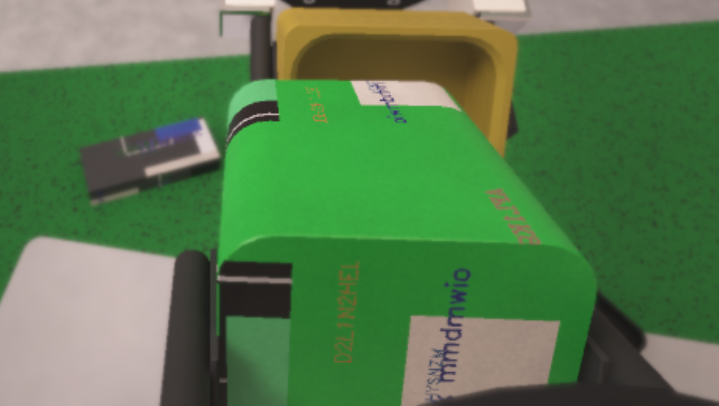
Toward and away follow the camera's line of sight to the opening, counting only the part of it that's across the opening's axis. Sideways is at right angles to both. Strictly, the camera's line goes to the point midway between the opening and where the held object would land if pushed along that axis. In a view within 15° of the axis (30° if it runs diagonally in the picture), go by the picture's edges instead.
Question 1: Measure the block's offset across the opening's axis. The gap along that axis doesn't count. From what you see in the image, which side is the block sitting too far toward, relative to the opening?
The left

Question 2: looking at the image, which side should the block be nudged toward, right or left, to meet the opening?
right

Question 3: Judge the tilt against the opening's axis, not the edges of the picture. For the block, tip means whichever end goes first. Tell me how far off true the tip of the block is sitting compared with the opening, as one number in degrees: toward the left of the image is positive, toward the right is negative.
-4°

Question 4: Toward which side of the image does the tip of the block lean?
Right

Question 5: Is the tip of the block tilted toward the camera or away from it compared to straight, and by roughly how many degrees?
Toward the camera, 4°

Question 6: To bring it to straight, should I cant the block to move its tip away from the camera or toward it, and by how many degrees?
Tip away from the camera, 4°
